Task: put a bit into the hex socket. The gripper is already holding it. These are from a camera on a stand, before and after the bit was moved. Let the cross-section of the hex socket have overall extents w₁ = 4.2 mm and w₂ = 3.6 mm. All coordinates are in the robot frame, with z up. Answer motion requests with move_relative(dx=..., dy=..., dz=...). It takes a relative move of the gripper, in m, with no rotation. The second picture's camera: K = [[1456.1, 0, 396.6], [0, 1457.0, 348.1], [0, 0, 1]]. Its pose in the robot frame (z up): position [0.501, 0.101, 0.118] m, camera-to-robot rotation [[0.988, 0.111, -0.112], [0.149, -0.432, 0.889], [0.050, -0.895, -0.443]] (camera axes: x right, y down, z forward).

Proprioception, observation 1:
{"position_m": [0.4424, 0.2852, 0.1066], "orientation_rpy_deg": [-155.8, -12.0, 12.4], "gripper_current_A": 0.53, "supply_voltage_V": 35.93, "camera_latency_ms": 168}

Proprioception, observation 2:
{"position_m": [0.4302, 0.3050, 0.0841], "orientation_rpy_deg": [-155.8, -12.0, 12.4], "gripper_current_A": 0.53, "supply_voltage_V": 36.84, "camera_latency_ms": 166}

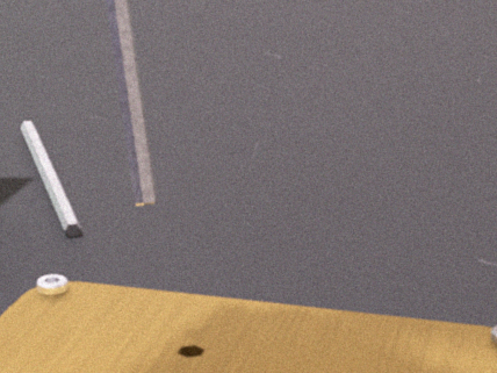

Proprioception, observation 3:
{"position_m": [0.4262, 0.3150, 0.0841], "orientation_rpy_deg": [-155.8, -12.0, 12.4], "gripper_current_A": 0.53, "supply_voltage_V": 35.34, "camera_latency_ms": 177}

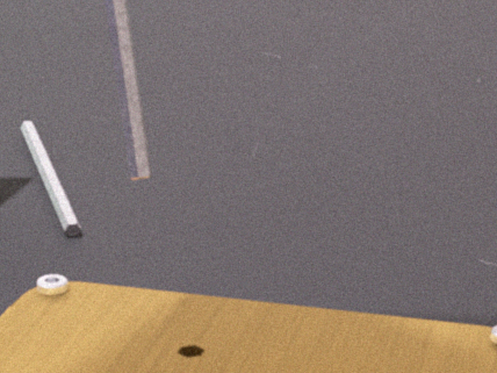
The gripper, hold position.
move_relative(dx=0.0000, dy=0.0000, dz=0.0000)
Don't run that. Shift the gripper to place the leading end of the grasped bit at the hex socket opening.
move_relative(dx=0.0126, dy=-0.0185, dz=-0.0185)
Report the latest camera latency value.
177 ms
